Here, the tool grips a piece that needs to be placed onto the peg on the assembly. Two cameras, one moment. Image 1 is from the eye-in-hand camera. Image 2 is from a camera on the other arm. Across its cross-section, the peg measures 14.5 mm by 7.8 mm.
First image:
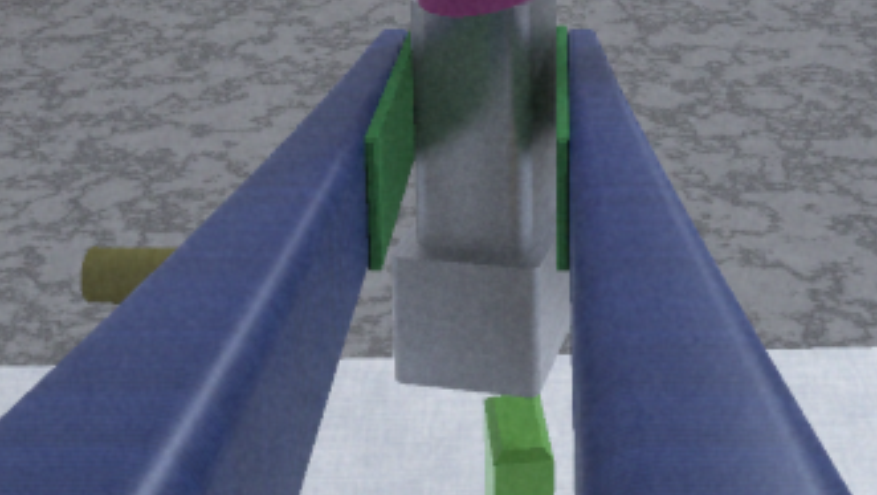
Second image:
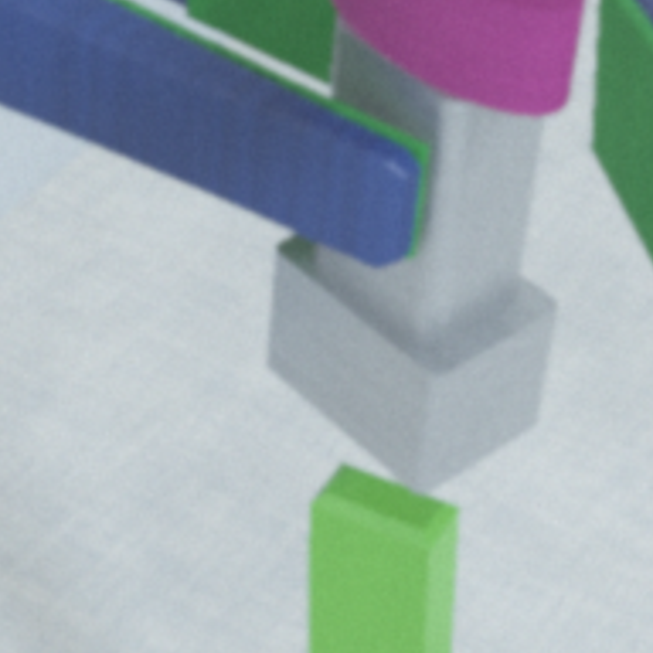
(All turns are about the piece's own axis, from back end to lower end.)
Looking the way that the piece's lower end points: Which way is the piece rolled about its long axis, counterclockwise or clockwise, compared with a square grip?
Clockwise
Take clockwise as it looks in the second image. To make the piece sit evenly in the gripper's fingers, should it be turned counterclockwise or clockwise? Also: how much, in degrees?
12.1 degrees counterclockwise
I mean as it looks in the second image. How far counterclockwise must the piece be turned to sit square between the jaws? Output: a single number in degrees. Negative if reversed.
12.1
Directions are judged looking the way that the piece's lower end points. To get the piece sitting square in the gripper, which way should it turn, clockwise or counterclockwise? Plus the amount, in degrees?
12.1 degrees counterclockwise
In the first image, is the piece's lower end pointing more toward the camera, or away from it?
Away
